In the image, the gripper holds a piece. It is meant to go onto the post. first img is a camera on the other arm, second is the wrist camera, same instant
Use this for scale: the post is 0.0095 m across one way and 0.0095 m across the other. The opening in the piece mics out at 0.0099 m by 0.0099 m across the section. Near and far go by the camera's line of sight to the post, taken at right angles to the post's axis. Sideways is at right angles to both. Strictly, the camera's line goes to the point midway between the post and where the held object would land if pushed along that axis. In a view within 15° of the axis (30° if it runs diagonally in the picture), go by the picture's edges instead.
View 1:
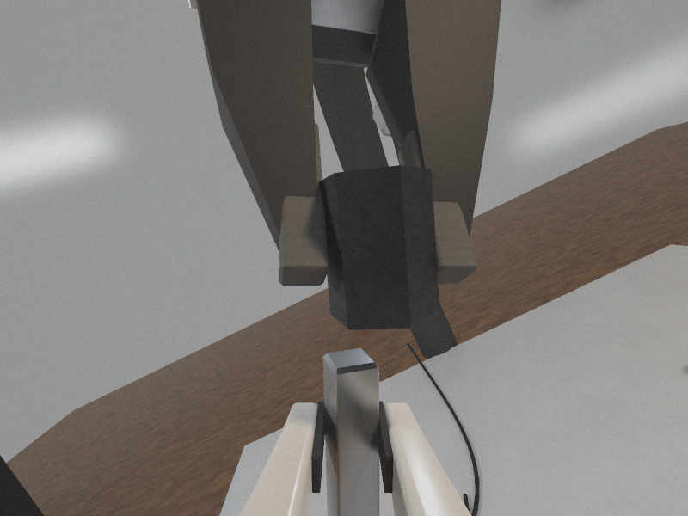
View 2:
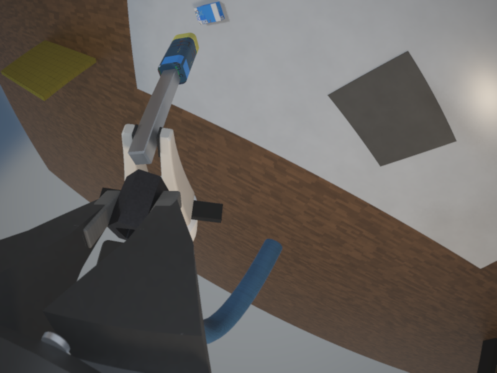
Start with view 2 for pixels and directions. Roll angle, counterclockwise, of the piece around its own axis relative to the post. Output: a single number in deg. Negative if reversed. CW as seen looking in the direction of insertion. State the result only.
+1
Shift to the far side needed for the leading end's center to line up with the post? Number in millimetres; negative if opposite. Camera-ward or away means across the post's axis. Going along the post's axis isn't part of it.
-1.5
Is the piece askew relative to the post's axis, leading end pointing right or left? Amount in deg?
right, 4°
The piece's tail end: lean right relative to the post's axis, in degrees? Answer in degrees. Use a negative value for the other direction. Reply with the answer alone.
-4
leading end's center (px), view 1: (383, 314)
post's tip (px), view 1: (349, 357)
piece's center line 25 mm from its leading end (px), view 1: (373, 184)
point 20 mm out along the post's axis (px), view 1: (348, 262)
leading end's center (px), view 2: (147, 183)
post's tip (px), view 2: (139, 159)
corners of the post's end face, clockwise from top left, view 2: (128, 154), (143, 153), (149, 164), (135, 165)
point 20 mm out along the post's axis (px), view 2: (127, 195)
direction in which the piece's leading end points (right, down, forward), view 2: [0.11, -0.81, 0.58]
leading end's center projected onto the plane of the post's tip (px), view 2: (152, 165)
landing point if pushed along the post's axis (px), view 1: (383, 364)
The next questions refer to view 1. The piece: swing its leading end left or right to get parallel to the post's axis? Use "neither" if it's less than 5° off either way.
neither
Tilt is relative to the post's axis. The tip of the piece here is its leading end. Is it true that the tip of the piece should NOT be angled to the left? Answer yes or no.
no
